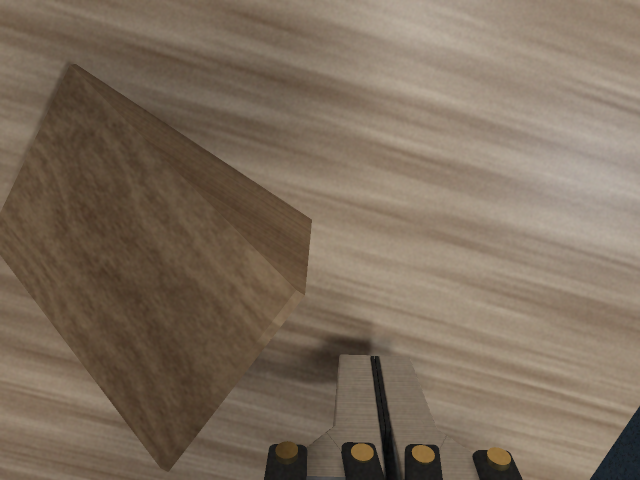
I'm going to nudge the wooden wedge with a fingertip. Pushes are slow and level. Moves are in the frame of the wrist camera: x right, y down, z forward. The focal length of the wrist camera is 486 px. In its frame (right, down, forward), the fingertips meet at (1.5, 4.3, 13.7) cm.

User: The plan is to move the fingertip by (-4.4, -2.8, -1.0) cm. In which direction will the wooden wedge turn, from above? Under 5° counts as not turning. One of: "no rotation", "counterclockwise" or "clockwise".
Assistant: no rotation
